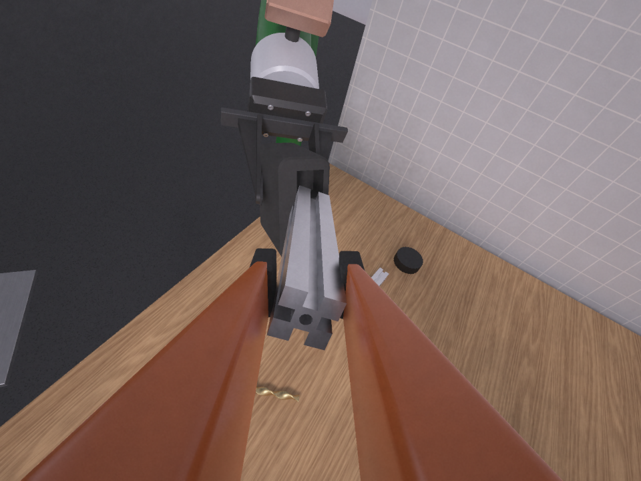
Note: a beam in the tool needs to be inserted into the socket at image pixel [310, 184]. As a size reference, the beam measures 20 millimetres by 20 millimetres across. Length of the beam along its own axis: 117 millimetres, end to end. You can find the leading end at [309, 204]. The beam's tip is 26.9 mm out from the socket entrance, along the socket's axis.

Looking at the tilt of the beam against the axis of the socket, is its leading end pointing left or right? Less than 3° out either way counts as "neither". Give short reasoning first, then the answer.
Leading end at [309, 204]
50 mm back along its center line: [308, 235]
If it were straight, that would be at [343, 233]
The difference has a component of 32.7 px left
At about 1.83 px/mm, that's 32.7 / 1.83 = 17.9 mm
Its tail end leans asin(17.9 / 50) = 21° that way, so its leading end points right
So: right

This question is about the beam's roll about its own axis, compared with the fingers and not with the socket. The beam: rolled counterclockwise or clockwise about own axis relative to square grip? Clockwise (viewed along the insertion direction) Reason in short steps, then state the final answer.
Across its leading end, its midline runs from [294, 199] to [323, 209]
Square in the fingers, that would run from [293, 204] to [324, 205]
So it's rolled about 17° clockwise
So: clockwise

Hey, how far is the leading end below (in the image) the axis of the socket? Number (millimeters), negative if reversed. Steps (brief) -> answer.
Leading end at [309, 204], socket at [310, 184]
Gap along the axis ≈ 26.9 mm
Pushed straight in, it lands at [296, 193]
Its miss has a component of 7.3 px down in the image
Scale that way ≈ 1.36 px/mm
Offset = 7.3 / 1.36 = 5.4 mm
So: 5.4

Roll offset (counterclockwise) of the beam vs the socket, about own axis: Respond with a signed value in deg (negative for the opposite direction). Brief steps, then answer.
Across its leading end, its midline runs from [294, 199] to [323, 209]
Matched to the socket, that would run from [293, 204] to [324, 205]
So it's rolled about 18° clockwise
So: -18

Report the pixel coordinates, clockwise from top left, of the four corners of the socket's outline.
[296, 171], [323, 169], [322, 196], [296, 199]

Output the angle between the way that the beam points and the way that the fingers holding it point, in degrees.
0
